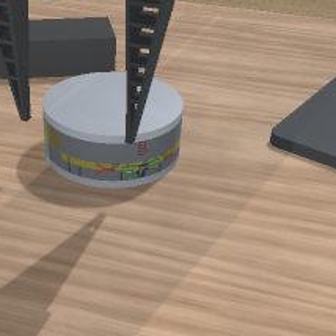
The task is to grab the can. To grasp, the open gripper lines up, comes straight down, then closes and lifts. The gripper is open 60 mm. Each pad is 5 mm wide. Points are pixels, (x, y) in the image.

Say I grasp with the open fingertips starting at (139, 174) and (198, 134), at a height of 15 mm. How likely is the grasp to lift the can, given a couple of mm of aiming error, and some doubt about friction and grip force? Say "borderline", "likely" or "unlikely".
unlikely
